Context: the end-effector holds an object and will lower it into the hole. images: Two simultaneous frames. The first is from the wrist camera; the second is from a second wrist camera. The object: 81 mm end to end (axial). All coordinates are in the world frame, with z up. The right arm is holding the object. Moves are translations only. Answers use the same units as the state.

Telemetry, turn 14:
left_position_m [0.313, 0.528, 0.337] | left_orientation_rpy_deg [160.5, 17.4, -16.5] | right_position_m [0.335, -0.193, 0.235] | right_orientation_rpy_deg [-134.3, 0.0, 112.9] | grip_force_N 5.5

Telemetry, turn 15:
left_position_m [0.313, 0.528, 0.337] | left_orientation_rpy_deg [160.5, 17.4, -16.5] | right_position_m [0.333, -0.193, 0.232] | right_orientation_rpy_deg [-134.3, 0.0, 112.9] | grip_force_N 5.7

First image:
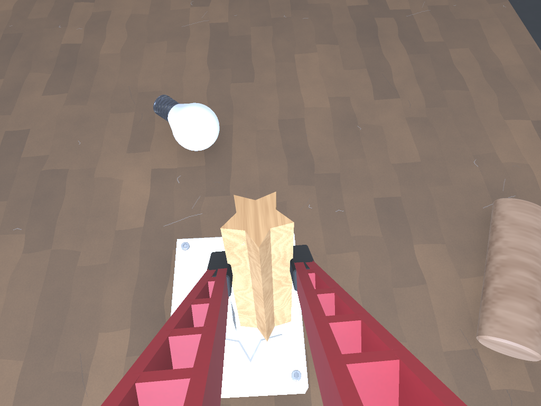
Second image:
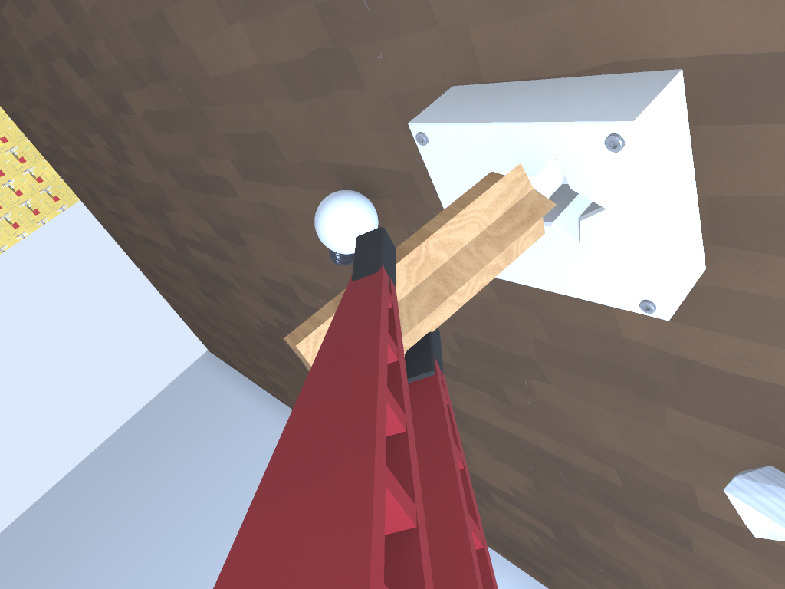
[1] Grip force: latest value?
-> 5.7 N
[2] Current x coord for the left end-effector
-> 0.313
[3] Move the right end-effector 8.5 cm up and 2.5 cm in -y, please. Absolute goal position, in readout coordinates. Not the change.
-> [0.333, -0.218, 0.317]
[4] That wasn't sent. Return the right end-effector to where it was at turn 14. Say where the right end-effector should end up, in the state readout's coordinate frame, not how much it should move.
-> [0.335, -0.193, 0.235]
